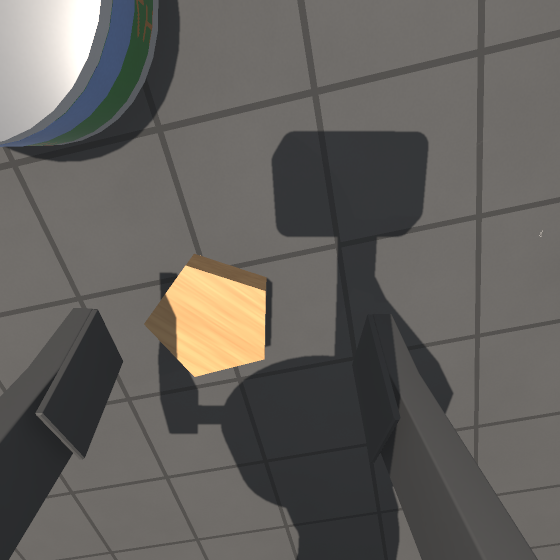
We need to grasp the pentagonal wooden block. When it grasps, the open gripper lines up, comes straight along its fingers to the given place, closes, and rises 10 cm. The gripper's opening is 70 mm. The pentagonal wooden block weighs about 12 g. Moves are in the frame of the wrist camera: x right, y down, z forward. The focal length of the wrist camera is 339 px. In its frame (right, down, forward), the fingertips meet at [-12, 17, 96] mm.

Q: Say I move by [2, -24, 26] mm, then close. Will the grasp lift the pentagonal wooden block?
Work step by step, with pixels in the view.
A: Open fingertips: [154, 257] and [348, 261]
Their height above the table: 8 mm
Way in: clear.
The fingers overlap it by 10 mm from their tips.
They meet a corner or a slope.
That's too steep for friction to hold.
Answer: No.
